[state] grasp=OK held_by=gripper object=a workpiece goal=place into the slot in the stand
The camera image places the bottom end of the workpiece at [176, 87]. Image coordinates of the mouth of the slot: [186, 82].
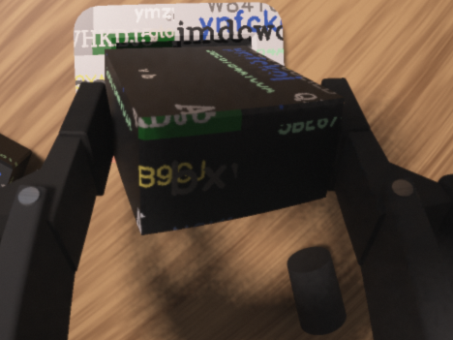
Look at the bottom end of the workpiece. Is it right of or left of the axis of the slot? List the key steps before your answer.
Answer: Leading end at [176, 87], slot at [186, 82]
Gap along the axis ≈ 18.6 mm
Pushed straight in, it lands at [172, 83]
Its miss has a component of 13.9 px left
Scale that way ≈ 2.55 px/mm
Offset = 13.9 / 2.55 = 5.5 mm
Answer: left

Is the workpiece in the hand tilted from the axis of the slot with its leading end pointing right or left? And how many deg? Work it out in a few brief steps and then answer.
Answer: Leading end at [176, 87]
50 mm back along its center line: [236, 154]
If it were straight, that would be at [191, 106]
The difference has a component of 47.2 px right
At about 4.33 px/mm, that's 47.2 / 4.33 = 10.9 mm
Its back end leans asin(10.9 / 50) = 13° that way, so its leading end points left
Answer: left, 13°

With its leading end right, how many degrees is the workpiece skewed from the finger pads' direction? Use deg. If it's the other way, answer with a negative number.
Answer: -21

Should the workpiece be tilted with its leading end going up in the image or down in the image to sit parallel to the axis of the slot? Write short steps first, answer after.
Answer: Leading end at [176, 87]
50 mm back along its center line: [236, 154]
If it were straight, that would be at [191, 106]
The difference has a component of 51.6 px down in the image
At about 4.27 px/mm, that's 51.6 / 4.27 = 12.1 mm
Its back end leans asin(12.1 / 50) = 14° that way, so its leading end points up in the image
Answer: down

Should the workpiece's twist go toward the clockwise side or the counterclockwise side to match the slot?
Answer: counterclockwise

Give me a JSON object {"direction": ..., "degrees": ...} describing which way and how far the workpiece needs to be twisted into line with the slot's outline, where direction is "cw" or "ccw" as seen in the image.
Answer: {"direction": "ccw", "degrees": 2}

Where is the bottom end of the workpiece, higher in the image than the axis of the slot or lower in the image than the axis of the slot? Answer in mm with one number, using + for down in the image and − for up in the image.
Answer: +0.1
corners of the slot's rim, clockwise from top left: [115, 42], [252, 38], [255, 120], [120, 128]
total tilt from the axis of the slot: 19°
